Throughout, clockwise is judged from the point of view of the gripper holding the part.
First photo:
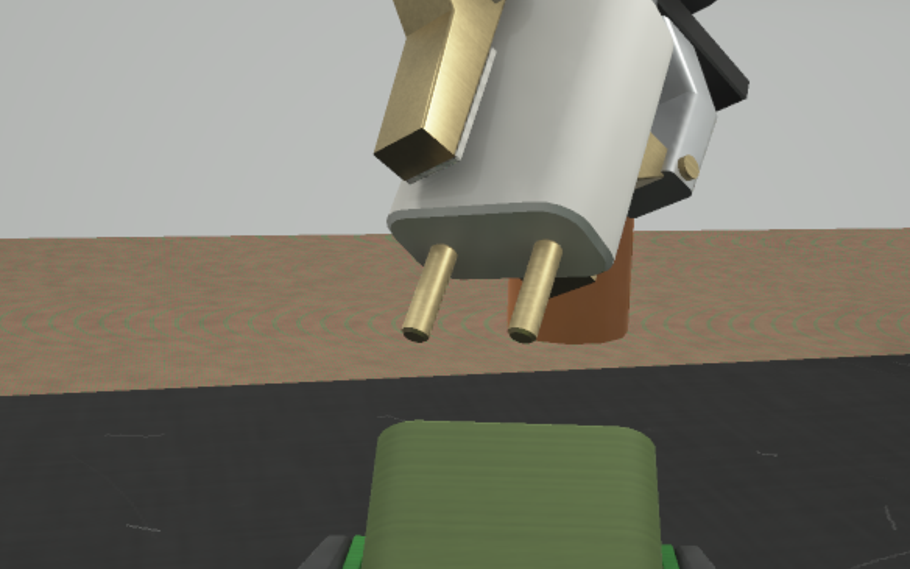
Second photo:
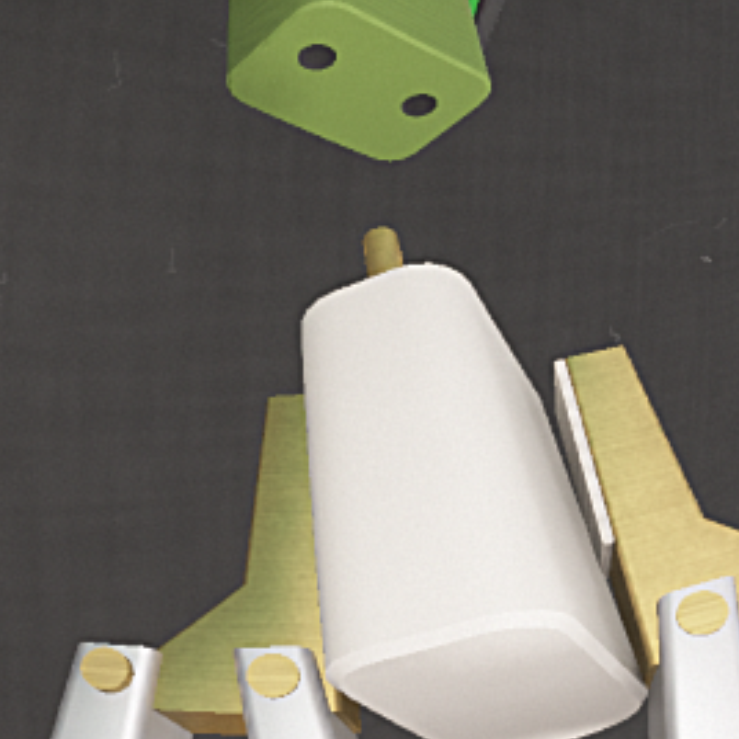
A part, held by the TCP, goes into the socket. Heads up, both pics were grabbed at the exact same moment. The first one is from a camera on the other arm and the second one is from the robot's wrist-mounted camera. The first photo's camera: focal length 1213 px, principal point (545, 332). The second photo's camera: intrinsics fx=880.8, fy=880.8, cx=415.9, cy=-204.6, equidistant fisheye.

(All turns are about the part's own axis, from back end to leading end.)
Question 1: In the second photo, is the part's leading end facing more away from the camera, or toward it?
Away
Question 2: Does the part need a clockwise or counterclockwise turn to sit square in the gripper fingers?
Clockwise
